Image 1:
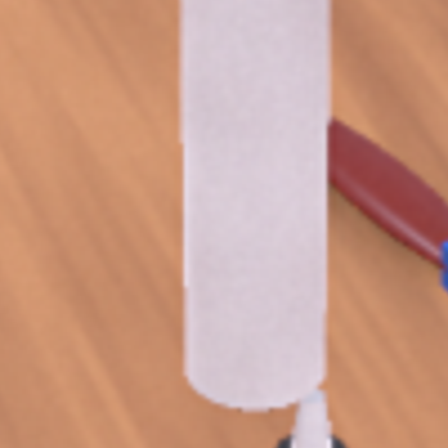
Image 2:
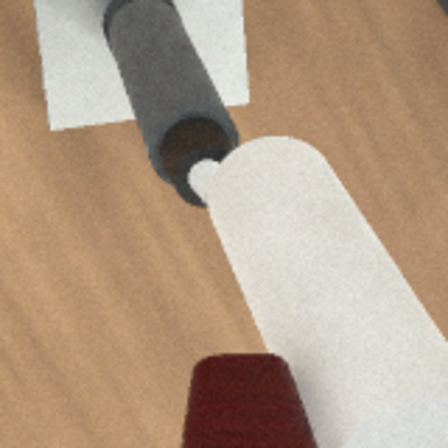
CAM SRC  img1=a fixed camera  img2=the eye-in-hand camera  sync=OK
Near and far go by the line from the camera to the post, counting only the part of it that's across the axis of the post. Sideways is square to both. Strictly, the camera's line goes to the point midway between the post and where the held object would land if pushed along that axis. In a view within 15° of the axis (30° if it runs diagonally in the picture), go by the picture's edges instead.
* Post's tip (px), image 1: (312,395)
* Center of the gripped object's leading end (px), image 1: (255,371)
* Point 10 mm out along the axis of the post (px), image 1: (313,294)
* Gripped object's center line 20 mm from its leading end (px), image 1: (255,164)
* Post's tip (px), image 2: (215,197)
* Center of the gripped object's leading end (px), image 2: (270,195)
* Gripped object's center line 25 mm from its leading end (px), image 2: (325,295)
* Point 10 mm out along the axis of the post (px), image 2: (231,234)
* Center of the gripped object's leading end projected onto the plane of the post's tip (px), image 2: (266,185)
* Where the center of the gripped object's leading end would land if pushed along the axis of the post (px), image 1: (255,397)
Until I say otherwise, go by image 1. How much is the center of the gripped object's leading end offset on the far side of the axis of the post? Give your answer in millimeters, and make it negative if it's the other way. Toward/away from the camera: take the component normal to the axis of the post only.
-0.3
